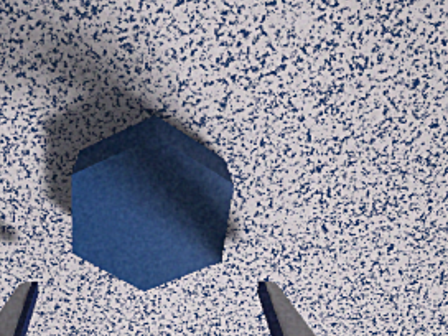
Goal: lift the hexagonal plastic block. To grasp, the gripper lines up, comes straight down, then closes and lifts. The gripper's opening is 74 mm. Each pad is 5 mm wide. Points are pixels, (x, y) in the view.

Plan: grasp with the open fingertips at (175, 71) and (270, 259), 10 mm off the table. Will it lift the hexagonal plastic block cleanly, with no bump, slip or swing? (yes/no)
no
